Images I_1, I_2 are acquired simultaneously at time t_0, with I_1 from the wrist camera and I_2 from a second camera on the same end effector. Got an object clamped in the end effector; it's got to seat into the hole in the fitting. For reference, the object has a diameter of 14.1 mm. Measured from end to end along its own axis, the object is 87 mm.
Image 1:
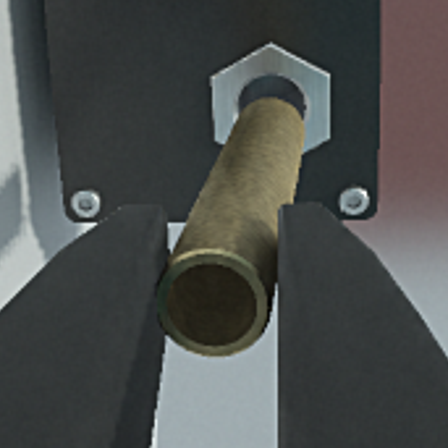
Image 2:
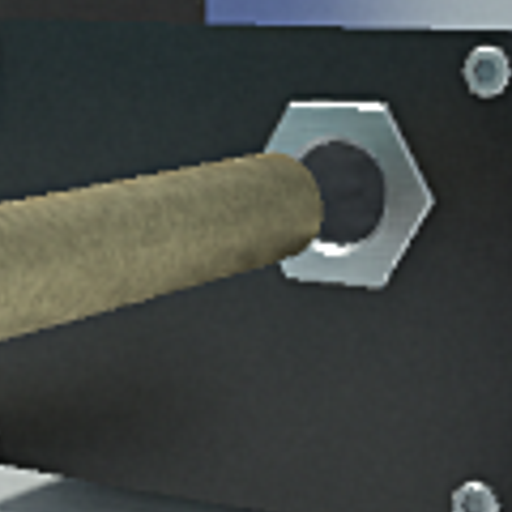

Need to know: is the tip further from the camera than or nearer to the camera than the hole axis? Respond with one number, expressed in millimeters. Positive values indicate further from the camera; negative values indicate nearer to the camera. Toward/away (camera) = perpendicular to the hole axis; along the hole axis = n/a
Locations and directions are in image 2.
1.1
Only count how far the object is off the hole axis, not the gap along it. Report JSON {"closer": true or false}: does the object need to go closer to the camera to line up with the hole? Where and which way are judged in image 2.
{"closer": true}
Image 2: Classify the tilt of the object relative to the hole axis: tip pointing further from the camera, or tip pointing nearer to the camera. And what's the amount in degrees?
nearer, 10°
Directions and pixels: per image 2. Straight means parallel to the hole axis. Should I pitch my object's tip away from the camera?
Yes.
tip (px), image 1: (269, 132)
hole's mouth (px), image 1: (271, 109)
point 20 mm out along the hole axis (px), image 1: (271, 146)
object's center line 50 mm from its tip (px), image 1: (243, 210)
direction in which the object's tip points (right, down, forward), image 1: [0.08, -0.17, 0.98]
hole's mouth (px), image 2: (334, 194)
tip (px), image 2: (277, 205)
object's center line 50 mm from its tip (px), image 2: (6, 270)
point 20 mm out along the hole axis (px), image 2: (268, 206)
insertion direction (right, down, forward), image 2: [0.36, 0.02, 0.93]
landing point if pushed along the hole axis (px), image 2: (327, 196)
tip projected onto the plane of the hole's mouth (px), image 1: (270, 104)
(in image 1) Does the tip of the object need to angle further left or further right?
Further left
